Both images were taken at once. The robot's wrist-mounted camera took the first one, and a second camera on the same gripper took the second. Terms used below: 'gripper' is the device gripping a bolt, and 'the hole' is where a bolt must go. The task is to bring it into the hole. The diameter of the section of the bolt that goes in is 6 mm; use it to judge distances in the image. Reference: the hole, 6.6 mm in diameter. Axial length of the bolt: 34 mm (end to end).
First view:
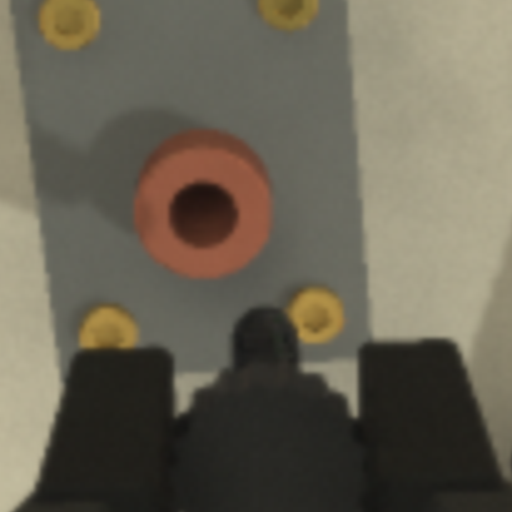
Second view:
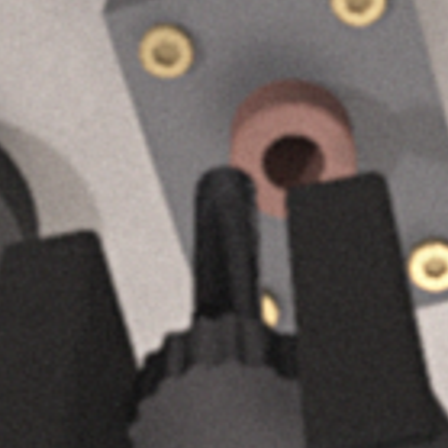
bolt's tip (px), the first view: (264, 336)
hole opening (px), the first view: (202, 215)
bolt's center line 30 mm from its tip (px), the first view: (268, 457)
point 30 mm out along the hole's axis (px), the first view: (195, 332)
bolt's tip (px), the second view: (225, 191)
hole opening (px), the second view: (293, 163)
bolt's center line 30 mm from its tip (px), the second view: (229, 405)
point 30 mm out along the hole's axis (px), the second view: (305, 317)
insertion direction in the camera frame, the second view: [0.02, -0.29, 0.96]
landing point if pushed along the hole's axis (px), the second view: (227, 120)
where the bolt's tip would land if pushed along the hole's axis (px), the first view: (263, 274)

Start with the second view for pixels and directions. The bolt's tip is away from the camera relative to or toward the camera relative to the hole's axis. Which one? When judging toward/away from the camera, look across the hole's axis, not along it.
toward

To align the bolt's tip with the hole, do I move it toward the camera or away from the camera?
away

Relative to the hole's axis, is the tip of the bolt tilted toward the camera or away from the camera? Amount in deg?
toward, 5°

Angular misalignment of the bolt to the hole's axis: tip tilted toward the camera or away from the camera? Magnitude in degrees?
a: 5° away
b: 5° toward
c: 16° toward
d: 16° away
b

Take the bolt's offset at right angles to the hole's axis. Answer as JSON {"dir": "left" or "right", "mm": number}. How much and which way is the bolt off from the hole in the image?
{"dir": "left", "mm": 6.6}

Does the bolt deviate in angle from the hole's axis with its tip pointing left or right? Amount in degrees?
left, 1°
